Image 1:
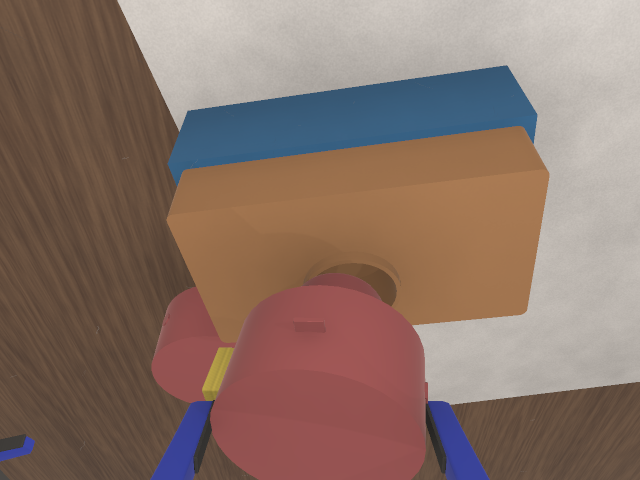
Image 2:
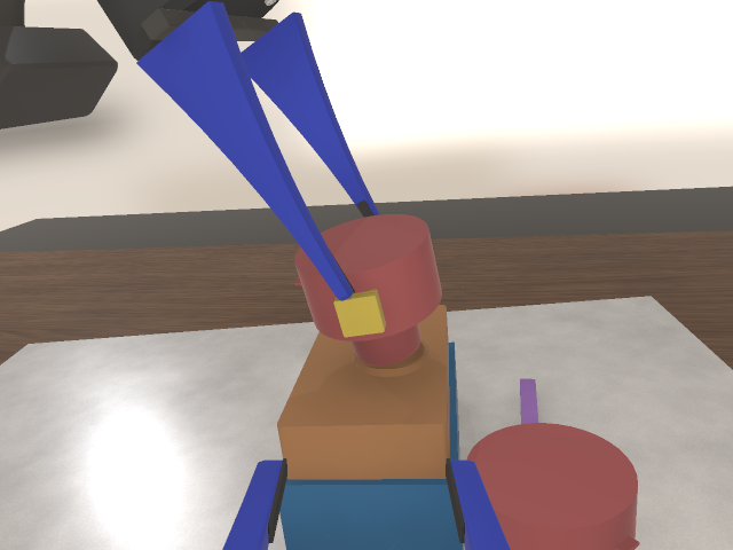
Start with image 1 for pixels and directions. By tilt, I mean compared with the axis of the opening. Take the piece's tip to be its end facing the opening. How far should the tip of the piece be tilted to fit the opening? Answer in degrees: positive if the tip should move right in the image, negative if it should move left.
-8.2°
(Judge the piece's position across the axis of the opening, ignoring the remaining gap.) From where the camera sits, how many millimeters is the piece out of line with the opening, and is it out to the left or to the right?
4.4 mm, to the left
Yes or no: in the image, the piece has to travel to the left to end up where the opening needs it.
No
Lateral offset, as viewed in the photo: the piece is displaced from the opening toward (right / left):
Left
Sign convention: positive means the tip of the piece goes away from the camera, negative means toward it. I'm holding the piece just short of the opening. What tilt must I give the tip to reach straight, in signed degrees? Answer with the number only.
-6.3
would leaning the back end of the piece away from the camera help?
yes
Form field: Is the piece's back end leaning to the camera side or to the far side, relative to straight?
The back end leans 6.3° to the camera side.
